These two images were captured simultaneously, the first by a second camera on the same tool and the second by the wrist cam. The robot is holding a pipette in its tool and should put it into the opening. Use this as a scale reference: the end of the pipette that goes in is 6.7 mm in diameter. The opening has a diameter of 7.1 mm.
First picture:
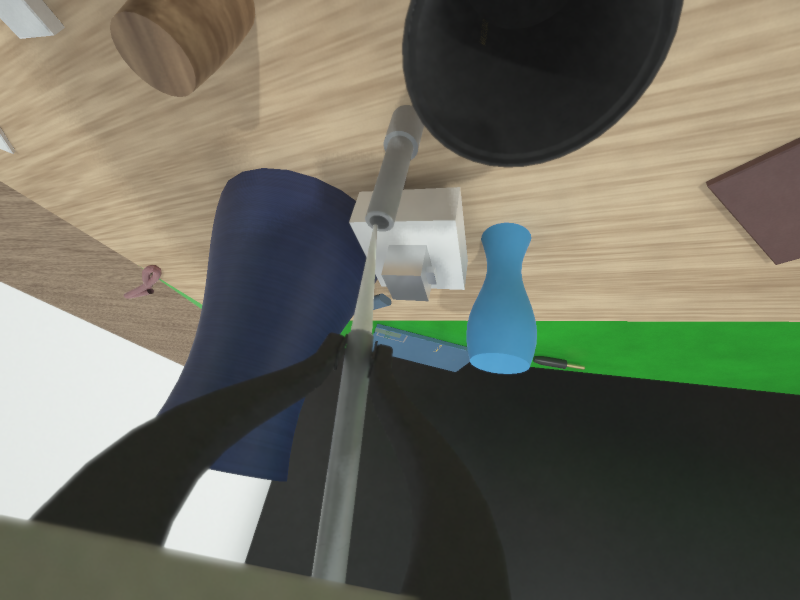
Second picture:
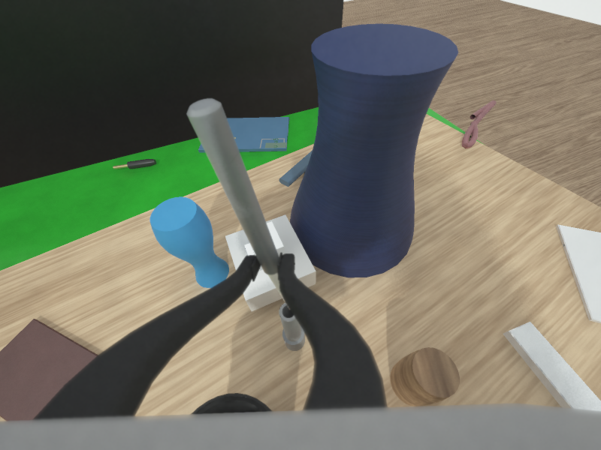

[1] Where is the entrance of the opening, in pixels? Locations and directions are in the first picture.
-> [379, 222]

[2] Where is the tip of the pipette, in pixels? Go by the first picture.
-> [375, 225]

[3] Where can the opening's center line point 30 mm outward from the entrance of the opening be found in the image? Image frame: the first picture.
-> [358, 294]

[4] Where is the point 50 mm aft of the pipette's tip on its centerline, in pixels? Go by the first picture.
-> [357, 363]

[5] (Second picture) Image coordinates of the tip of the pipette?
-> [290, 308]

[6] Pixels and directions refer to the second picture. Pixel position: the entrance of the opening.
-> [288, 311]

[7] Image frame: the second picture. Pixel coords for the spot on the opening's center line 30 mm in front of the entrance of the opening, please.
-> [283, 287]

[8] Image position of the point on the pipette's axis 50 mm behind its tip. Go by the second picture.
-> [267, 254]

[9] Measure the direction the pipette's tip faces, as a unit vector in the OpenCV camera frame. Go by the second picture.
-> [0.16, 0.67, 0.73]

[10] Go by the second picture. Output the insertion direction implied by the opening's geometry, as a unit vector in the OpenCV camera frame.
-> [0.04, 0.62, 0.79]

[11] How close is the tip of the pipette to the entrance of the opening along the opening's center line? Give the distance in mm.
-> 1 mm

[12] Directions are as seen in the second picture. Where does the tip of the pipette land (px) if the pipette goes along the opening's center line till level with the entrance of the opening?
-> [290, 309]

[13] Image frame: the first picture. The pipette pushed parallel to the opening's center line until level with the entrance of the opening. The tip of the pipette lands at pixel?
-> [376, 223]

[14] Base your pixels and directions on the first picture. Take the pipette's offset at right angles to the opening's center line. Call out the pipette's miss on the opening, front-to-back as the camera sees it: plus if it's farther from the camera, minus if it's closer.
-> +1 mm

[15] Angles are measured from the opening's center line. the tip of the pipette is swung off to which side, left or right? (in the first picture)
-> left

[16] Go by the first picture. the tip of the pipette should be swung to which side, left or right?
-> right

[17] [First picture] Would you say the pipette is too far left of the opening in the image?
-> Yes

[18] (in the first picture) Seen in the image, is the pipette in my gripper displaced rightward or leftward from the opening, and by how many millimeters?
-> Leftward, 1 mm

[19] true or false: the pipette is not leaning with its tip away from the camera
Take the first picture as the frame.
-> true

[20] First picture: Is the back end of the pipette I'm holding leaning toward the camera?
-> No.

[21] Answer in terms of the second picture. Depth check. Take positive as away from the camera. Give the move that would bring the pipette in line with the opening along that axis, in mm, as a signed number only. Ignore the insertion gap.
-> -1

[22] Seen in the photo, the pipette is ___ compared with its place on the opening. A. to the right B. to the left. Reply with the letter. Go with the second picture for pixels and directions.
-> A

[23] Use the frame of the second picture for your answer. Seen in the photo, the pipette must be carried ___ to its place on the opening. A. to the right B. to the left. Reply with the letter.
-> B
